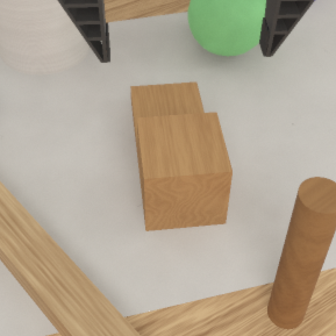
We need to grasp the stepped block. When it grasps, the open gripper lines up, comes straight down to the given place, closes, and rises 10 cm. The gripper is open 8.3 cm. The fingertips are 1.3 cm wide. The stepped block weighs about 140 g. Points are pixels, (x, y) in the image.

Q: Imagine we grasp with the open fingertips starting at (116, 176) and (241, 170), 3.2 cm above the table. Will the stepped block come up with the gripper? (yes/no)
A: yes
